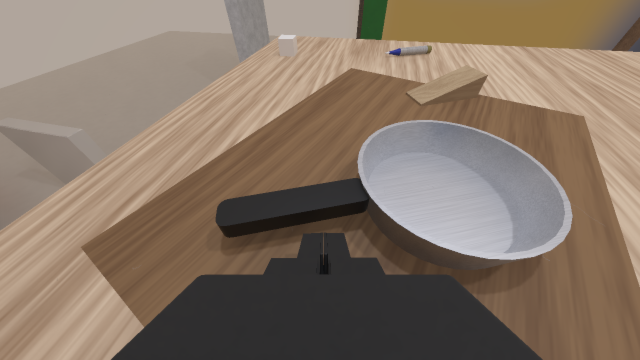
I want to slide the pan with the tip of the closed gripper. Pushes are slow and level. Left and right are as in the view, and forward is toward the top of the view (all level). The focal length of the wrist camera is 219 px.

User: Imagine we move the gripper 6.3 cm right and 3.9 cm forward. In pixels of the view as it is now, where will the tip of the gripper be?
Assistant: (407, 199)

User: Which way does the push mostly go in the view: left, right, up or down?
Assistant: right

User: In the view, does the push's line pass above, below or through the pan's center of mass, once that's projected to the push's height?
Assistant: Through it

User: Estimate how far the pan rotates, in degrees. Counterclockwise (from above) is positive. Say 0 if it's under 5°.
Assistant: 0
